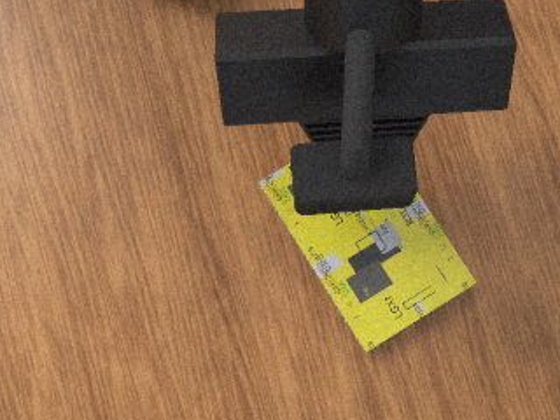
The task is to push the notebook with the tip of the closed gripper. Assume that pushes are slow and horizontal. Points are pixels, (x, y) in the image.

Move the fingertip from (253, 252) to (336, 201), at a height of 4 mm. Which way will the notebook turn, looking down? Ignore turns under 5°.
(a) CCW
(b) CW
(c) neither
b
